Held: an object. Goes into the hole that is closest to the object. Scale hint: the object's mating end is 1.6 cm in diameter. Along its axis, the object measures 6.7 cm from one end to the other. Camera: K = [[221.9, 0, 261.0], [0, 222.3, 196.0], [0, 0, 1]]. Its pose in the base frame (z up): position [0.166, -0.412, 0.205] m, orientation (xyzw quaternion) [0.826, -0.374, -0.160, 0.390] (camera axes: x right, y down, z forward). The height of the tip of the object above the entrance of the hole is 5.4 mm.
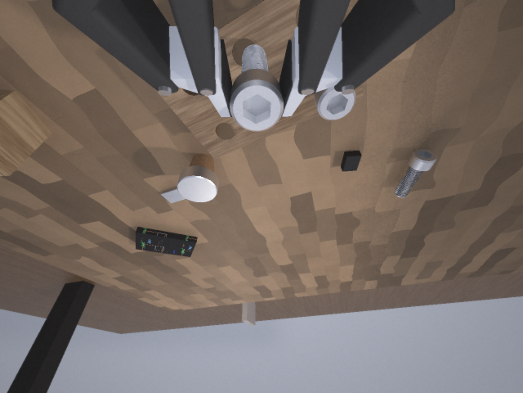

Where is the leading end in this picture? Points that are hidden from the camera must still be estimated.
[254, 57]
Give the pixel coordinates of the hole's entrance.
[244, 53]
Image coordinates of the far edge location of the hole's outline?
[244, 67]
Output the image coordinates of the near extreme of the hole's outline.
[245, 38]
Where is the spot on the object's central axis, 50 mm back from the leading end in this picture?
[256, 92]
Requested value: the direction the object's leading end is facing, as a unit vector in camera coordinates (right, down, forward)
[-0.04, -0.76, 0.65]
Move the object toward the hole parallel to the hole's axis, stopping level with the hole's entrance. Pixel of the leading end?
[254, 54]
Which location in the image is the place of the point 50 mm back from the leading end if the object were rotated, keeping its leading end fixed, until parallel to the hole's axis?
[254, 93]
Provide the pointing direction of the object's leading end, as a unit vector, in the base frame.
[-0.02, 0.00, -1.00]
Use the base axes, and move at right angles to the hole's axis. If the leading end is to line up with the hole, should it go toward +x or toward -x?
-x
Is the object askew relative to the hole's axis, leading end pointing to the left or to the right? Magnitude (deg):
left, 0.7°
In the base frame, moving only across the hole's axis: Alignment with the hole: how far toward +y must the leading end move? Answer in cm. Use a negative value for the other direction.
0.51
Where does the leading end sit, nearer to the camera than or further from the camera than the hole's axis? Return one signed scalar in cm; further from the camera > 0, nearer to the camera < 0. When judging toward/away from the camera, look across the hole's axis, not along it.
0.04
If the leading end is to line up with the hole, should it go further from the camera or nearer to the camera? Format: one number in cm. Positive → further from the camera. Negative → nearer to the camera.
-0.04
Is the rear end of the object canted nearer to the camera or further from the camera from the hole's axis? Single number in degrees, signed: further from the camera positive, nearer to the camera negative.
-0.6
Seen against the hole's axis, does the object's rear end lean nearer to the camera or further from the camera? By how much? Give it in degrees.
nearer, 0.6°
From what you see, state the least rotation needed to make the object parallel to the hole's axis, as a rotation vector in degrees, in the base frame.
[0, -1, 0]
